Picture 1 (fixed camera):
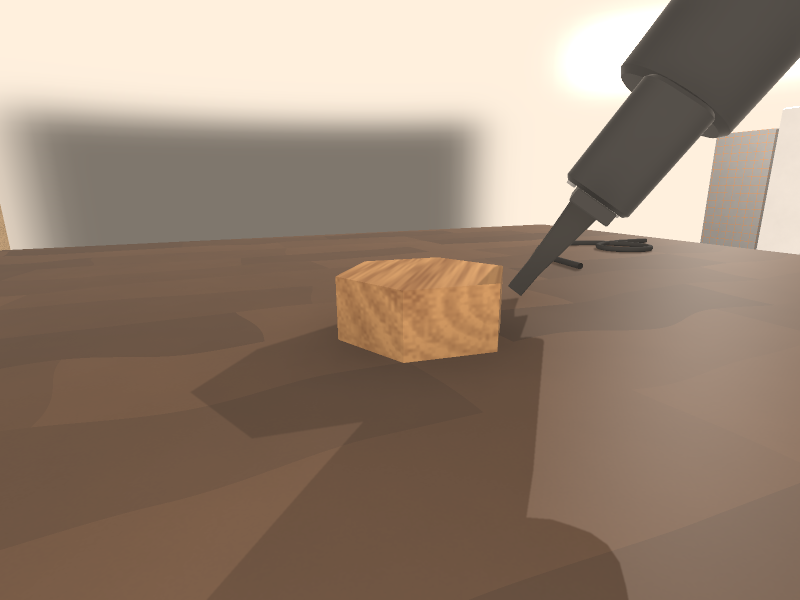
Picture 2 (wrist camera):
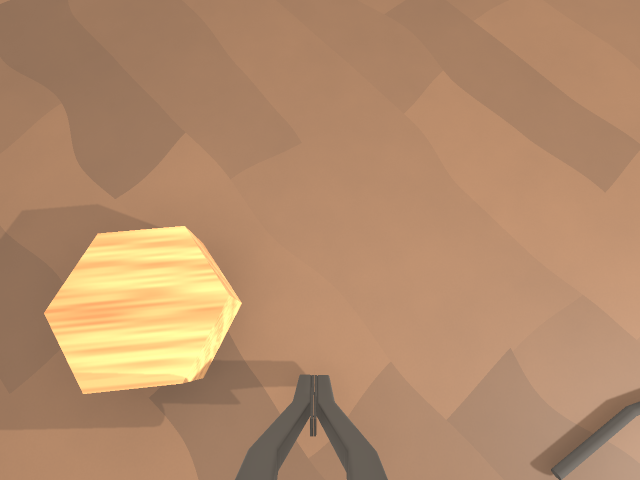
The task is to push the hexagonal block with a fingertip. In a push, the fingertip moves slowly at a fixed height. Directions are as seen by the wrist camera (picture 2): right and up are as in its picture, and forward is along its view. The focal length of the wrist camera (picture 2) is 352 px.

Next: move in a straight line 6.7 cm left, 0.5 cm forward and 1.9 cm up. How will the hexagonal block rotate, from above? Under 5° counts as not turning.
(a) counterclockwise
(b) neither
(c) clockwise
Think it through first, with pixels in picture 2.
The push goes from [314, 383] to [174, 340].
In picture 2, it goes mostly left.
The center of mass is at [151, 307]. Projected to the push's height, it's at [159, 309].
The push's line passes below the center of mass.
Pushing left, below the center of mass, turns it clockwise.
Answer: c

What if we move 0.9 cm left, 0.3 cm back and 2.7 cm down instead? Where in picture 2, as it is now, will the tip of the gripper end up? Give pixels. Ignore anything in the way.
[293, 445]

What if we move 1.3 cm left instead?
[286, 383]
